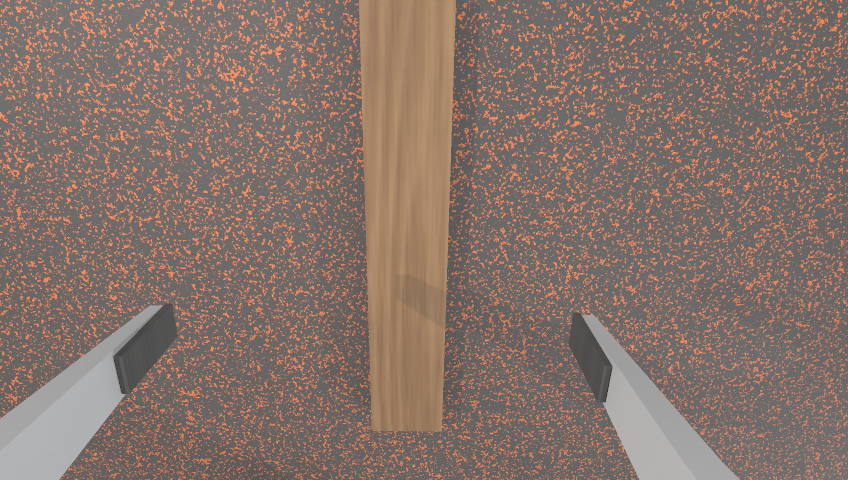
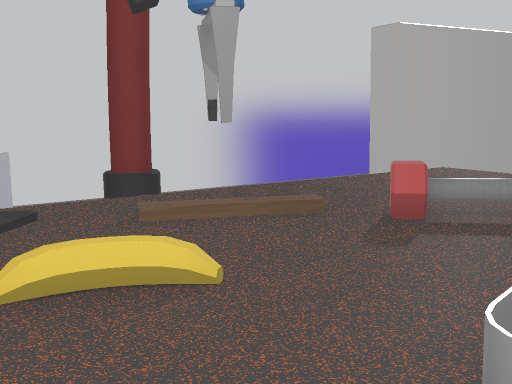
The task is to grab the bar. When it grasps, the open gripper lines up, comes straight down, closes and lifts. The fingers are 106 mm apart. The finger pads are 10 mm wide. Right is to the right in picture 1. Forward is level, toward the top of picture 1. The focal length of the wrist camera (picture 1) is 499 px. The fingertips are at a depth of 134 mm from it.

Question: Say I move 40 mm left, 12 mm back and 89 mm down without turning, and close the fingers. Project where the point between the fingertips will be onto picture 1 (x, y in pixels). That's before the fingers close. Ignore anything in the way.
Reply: (302, 244)

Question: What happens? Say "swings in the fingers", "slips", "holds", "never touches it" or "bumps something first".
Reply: bumps something first

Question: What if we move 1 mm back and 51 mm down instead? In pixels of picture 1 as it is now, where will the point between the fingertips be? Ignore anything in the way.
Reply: (386, 255)

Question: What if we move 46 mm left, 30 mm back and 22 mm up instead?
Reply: (186, 476)

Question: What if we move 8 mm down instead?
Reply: (376, 309)

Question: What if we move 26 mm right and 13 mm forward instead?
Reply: (472, 280)

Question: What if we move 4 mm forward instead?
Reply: (374, 310)

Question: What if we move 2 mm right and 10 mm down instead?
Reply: (383, 305)

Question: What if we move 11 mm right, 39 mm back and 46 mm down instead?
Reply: (415, 350)

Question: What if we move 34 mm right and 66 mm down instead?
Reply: (475, 235)
